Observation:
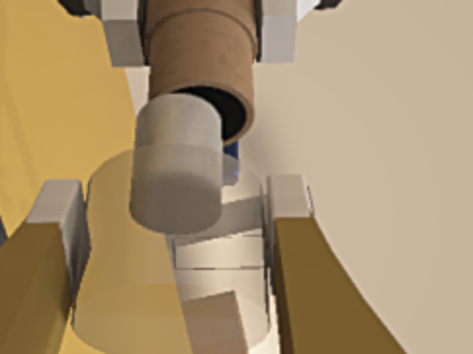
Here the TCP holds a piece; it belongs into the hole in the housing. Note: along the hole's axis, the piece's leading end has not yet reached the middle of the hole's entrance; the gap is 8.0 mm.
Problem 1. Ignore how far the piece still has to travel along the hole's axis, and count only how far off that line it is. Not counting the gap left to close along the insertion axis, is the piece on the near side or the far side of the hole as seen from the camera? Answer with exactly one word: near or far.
near
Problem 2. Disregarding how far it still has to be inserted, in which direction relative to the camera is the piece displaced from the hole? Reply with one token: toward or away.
toward
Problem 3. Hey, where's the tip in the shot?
[178, 121]
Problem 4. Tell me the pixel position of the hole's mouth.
[201, 117]
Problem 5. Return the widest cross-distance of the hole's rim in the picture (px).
90
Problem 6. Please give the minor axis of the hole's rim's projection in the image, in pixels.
59
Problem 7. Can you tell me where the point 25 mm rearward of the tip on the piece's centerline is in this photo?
[175, 212]
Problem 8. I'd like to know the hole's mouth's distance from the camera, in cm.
16.8 cm
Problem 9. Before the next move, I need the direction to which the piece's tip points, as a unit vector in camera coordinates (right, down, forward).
[-0.02, -0.84, 0.54]
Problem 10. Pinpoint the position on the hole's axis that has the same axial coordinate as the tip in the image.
[201, 143]
